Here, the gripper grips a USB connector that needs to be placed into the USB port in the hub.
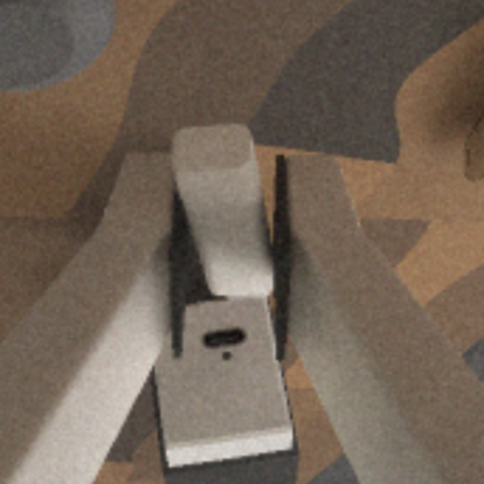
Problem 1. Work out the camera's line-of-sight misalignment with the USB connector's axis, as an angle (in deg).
28
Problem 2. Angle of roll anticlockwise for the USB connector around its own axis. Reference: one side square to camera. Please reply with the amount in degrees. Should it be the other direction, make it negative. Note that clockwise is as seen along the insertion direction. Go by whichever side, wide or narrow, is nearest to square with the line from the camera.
-12
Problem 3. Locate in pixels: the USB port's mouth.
[223, 338]
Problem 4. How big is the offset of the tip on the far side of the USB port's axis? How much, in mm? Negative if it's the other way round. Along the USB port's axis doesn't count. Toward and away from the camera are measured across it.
-8.1
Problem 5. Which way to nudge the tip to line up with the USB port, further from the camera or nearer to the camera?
further
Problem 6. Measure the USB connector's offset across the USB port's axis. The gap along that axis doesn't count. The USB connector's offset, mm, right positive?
5.0 mm
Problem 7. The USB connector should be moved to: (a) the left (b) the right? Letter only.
a
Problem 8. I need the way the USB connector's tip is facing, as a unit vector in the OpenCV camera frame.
[0.15, 0.59, 0.79]
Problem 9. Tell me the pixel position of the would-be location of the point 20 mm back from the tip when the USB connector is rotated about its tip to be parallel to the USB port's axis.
[246, 237]
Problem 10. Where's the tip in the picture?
[247, 293]
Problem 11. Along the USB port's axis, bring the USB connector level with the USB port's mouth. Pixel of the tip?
[248, 370]
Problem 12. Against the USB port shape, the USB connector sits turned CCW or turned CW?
CW
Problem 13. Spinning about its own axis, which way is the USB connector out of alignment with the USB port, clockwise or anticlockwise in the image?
It's out clockwise.
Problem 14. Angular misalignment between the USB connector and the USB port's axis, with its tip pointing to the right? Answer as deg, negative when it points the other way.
+6
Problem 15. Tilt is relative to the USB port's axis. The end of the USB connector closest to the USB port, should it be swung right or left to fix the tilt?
It should be swung left.
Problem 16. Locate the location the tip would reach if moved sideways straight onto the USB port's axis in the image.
[219, 257]
